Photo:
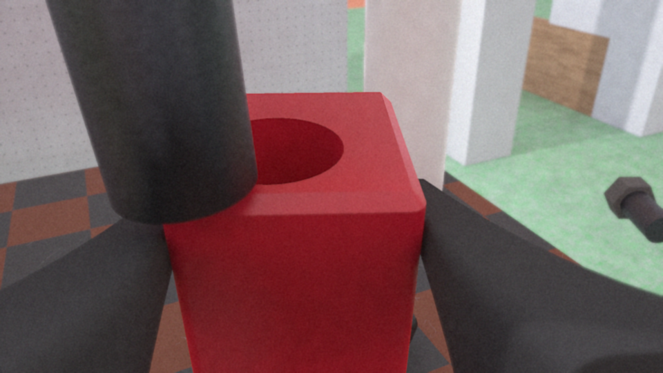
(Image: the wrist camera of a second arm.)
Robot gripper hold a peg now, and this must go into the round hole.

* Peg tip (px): (185, 183)
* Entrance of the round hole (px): (272, 147)
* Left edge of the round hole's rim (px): (200, 154)
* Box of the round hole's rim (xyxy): [200, 117, 343, 184]
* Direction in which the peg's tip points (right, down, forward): [0.06, 0.86, 0.51]
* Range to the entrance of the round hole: 9.3 cm
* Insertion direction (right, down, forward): [0.00, 0.85, 0.53]
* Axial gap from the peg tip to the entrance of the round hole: 0.8 mm
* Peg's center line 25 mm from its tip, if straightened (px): (157, 16)
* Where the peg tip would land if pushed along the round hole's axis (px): (186, 187)
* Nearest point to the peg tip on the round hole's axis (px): (272, 143)
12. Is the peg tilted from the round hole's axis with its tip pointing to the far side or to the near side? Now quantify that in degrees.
Near side, 2 deg
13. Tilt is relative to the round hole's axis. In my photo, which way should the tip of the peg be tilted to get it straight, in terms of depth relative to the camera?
Away from the camera
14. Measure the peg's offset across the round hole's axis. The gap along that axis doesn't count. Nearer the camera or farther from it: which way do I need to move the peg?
Farther from it.
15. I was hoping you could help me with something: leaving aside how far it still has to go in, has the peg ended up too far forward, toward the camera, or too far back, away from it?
forward
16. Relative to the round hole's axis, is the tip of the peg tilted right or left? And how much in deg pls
Right, 3 deg
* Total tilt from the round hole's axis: 4 deg
